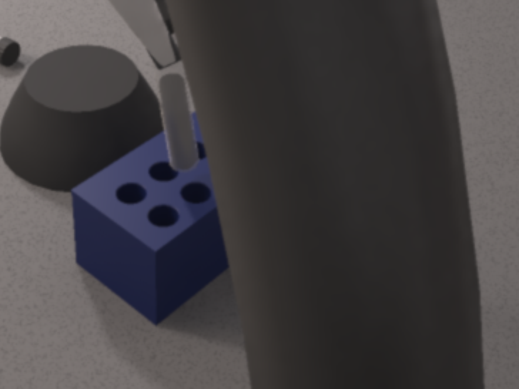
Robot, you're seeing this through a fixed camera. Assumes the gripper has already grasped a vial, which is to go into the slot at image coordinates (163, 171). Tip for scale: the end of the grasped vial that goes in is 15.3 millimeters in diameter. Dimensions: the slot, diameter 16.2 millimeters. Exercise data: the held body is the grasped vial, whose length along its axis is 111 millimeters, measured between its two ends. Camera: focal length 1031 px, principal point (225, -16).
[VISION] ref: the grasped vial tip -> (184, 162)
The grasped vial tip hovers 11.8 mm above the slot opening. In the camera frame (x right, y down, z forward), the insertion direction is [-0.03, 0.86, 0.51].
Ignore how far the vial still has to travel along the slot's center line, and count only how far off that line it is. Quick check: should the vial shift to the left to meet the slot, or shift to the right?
It should shift to the left.

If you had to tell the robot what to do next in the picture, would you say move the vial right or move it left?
I'd say move it left.

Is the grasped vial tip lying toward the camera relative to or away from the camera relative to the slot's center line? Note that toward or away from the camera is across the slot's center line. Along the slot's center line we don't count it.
toward

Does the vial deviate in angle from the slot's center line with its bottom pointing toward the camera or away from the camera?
away

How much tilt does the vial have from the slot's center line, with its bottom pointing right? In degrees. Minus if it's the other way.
7

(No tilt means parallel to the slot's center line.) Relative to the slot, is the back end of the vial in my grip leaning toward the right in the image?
No
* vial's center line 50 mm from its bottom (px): (174, 98)
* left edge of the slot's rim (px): (149, 171)
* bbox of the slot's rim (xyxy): [149, 161, 178, 181]
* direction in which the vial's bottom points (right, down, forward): [0.08, 0.76, 0.65]
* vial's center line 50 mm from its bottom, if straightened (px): (185, 86)
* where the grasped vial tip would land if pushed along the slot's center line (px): (184, 179)
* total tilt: 12 degrees
